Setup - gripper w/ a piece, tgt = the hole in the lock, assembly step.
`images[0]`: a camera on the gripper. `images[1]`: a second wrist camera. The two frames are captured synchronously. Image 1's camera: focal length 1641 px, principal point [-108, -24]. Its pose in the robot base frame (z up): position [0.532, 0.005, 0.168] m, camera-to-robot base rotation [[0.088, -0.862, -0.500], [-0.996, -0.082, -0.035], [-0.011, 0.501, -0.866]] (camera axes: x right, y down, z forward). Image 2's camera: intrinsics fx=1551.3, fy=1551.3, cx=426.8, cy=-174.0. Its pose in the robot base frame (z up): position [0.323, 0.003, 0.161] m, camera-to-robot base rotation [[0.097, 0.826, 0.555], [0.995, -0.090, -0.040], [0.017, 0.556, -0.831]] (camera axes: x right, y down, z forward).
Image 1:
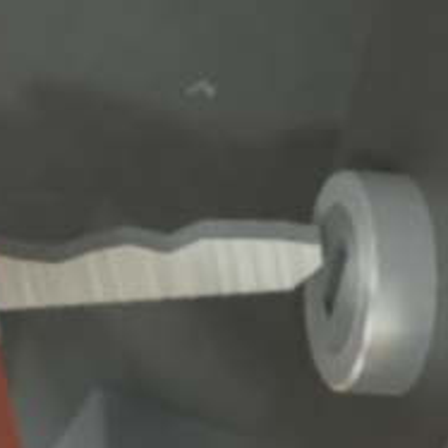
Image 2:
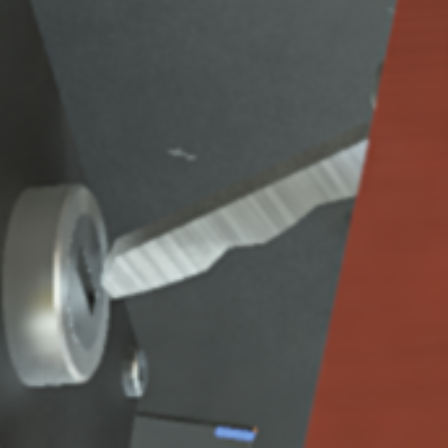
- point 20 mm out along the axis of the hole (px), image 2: [286, 265]
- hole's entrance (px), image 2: [85, 281]
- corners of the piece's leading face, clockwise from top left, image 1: [317, 226], [320, 245], [322, 264], [319, 246]
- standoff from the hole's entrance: 2 mm

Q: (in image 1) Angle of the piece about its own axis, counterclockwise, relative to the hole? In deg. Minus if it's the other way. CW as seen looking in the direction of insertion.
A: -1.9
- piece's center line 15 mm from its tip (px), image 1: [146, 259]

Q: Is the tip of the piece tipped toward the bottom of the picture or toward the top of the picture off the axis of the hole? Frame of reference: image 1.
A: up

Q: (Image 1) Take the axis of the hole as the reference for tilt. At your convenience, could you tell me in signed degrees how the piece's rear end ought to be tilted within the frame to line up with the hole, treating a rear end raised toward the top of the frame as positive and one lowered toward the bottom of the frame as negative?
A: +8.8°

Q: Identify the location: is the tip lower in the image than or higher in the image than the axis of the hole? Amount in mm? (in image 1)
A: 3 mm higher

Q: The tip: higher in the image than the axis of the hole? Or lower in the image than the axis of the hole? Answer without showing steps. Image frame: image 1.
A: higher
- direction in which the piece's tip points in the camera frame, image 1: [0.96, -0.12, -0.26]
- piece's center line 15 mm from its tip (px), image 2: [240, 220]
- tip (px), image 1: [319, 245]
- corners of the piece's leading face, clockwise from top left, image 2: [103, 266], [114, 279], [113, 298], [102, 285]
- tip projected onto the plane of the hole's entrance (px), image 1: [337, 247]
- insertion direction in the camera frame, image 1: [1.00, 0.08, 0.03]
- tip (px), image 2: [108, 282]
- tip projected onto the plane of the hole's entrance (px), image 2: [93, 283]
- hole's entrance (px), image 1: [335, 278]

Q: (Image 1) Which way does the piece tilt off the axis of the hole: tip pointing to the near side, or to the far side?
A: near side

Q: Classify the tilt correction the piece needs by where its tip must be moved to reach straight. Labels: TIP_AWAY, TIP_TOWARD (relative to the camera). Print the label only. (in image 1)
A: TIP_AWAY
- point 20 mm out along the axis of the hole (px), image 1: [105, 261]

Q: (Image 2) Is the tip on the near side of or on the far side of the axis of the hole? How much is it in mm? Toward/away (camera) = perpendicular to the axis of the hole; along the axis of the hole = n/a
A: 3 mm to the far side

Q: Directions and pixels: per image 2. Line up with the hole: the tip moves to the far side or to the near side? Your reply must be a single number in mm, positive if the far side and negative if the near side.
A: -3

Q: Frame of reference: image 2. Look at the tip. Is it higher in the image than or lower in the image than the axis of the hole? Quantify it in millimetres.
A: 0 mm
